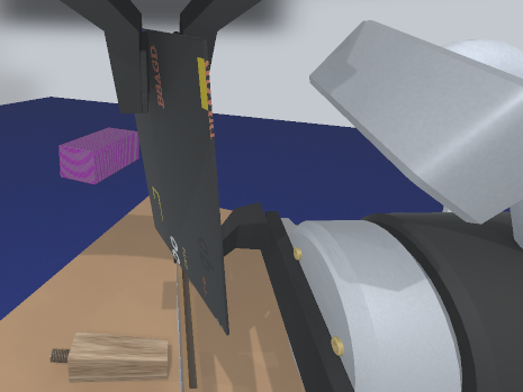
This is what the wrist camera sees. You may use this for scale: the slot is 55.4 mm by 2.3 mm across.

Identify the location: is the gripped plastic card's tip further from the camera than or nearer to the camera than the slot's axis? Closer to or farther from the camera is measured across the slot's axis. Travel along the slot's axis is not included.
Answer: Further
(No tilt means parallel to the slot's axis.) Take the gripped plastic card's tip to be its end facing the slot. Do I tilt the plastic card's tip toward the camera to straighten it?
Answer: No.
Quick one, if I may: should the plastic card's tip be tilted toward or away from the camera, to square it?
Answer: Away
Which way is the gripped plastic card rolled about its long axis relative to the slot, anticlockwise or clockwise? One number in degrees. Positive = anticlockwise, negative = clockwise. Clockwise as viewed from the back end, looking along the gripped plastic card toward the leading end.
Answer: +24.7
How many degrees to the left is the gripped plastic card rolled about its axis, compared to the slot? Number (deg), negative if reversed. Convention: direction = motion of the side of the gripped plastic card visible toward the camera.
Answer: -24.7
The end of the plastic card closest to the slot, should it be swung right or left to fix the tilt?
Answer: It should be swung left.
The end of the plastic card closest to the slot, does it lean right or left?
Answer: It leans right.
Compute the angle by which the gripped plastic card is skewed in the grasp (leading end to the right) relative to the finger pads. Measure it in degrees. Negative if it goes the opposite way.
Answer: +7.6
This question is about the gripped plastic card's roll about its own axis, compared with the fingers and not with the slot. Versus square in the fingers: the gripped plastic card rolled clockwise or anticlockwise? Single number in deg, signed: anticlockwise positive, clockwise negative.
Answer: +24.1
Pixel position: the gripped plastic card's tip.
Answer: [185, 271]
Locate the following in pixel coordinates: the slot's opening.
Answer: [186, 294]
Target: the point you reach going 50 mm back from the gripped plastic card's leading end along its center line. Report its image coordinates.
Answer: [167, 151]
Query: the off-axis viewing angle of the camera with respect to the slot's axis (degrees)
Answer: 32.5°
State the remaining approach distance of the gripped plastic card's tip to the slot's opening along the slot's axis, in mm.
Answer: 4.0 mm
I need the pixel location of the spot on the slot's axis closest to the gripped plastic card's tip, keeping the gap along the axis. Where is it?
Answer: [186, 287]
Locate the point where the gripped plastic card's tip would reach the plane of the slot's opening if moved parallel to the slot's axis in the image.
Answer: [185, 277]
